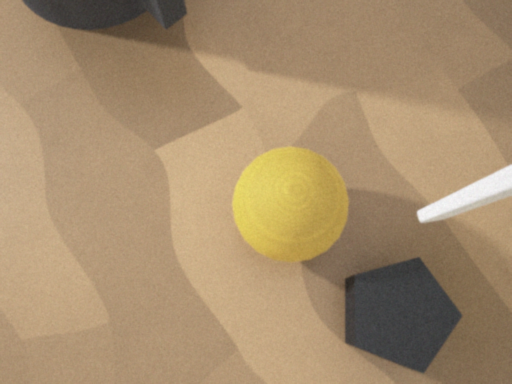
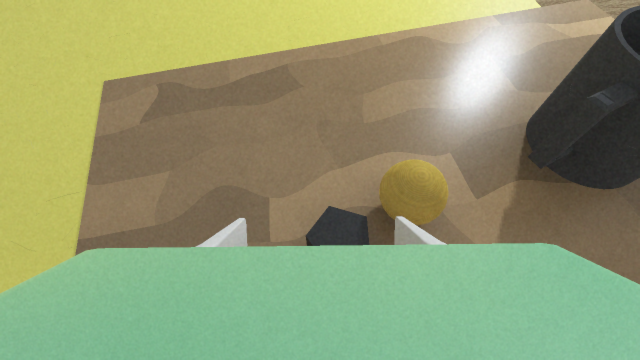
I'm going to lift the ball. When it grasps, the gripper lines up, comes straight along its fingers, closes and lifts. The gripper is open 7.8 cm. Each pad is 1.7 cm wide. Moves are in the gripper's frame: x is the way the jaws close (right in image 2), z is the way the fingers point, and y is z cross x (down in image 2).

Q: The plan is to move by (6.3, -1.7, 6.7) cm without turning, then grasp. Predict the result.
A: It's held firmly, and lifts cleanly.

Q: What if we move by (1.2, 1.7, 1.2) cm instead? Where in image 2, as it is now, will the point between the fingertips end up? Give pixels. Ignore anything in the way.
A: (341, 254)

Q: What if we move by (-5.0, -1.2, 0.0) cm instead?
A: (225, 212)

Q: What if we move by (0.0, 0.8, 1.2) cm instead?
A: (320, 238)

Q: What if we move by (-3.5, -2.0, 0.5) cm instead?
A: (255, 194)
